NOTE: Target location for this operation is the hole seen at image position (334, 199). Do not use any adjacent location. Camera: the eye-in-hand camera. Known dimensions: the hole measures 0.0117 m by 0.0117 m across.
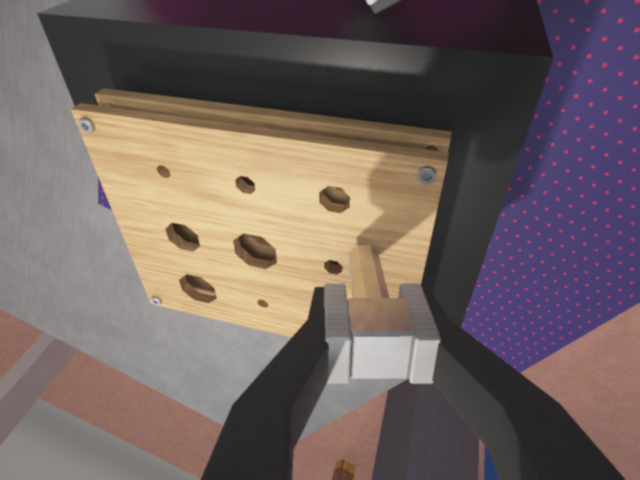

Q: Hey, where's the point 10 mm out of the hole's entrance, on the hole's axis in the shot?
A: (327, 216)
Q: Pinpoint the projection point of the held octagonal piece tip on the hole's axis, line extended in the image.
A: (331, 206)
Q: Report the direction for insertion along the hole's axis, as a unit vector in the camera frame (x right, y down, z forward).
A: [0.28, -0.65, 0.71]
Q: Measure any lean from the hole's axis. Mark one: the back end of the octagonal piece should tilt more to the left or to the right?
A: left
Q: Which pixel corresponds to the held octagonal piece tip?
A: (363, 256)
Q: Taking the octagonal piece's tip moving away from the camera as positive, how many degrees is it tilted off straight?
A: 18°
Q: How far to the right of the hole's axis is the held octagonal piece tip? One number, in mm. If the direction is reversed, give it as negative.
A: 17
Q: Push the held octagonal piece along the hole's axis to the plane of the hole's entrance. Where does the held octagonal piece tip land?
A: (365, 250)
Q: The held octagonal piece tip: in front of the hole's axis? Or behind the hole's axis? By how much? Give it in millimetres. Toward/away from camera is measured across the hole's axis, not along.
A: Behind, 19 mm
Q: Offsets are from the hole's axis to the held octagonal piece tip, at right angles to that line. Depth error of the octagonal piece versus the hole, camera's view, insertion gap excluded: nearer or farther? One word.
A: farther
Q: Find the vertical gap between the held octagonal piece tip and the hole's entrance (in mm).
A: 4 mm
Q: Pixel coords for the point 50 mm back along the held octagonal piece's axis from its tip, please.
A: (379, 344)
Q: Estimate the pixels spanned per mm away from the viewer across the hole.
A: 2.1
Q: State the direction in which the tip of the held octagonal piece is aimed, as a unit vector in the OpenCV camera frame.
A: [0.00, -0.47, 0.88]
